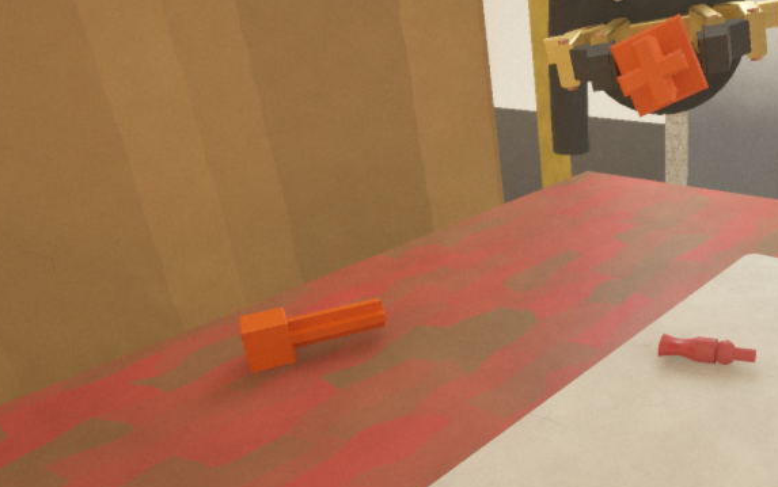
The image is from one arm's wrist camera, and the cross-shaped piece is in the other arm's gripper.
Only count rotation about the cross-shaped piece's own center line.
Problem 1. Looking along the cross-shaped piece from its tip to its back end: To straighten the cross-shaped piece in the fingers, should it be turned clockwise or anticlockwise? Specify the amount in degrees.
clockwise, 15 degrees
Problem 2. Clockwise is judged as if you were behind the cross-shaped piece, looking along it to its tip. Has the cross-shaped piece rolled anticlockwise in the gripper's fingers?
no
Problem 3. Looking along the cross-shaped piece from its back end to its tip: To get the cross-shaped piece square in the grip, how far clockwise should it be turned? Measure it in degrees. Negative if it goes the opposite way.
-15
